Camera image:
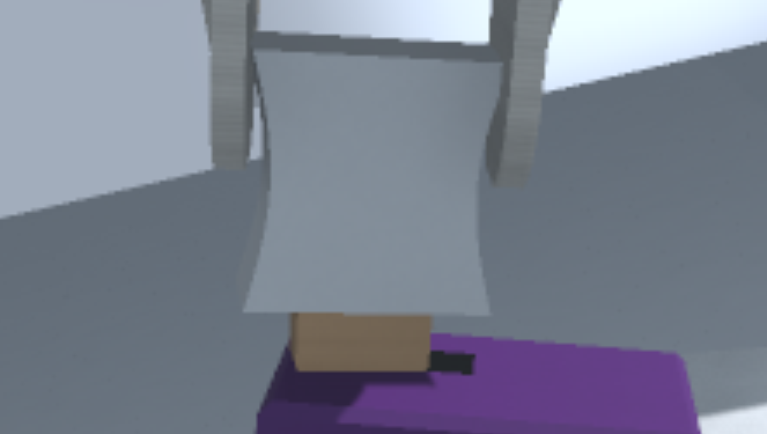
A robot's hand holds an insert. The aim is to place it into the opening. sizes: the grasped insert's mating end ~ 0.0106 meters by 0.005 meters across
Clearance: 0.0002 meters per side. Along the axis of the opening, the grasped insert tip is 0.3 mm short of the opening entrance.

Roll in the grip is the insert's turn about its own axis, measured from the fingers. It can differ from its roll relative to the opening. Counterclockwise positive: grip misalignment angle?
+7°

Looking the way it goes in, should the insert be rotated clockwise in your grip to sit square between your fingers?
Yes

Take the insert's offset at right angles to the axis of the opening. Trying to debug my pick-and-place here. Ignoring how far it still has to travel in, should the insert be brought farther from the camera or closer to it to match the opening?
Farther

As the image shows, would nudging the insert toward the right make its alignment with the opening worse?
No

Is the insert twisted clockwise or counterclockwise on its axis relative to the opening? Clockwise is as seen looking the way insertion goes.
Counterclockwise

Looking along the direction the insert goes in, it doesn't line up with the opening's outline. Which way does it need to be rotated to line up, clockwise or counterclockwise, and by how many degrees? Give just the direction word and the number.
clockwise 13

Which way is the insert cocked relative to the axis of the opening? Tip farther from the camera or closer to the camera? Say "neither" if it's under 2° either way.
neither

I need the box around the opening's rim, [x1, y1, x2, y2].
[336, 343, 475, 375]

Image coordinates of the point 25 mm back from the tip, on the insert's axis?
(376, 54)

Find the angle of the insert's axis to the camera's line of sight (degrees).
71°

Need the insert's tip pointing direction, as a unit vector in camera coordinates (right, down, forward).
[-0.10, 0.94, 0.31]

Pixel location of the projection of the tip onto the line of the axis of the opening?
(407, 355)

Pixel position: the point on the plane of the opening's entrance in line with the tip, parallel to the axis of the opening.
(357, 365)

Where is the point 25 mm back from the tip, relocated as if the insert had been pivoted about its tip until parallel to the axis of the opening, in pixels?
(376, 54)

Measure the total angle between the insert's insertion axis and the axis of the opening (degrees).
0°
